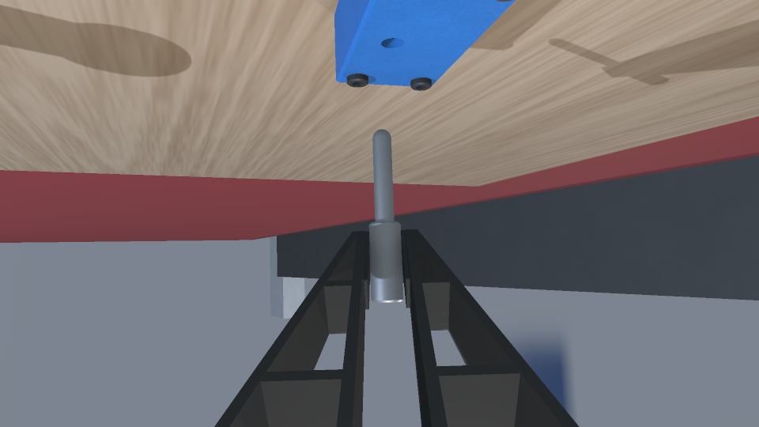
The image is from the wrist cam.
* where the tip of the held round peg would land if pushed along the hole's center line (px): (378, 47)
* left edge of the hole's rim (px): (381, 43)
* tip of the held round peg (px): (381, 129)
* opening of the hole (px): (392, 43)
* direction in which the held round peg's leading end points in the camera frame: [-0.03, -0.99, 0.15]
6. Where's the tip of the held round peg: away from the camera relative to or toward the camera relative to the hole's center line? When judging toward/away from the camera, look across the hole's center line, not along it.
away
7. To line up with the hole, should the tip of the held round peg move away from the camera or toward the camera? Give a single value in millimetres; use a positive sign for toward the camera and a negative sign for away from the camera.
+2
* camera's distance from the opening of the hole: 12.6 cm
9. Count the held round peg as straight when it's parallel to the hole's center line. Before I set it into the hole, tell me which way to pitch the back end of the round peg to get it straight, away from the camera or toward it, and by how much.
Away from the camera by 3°
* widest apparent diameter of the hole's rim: 23 px
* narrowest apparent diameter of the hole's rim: 10 px
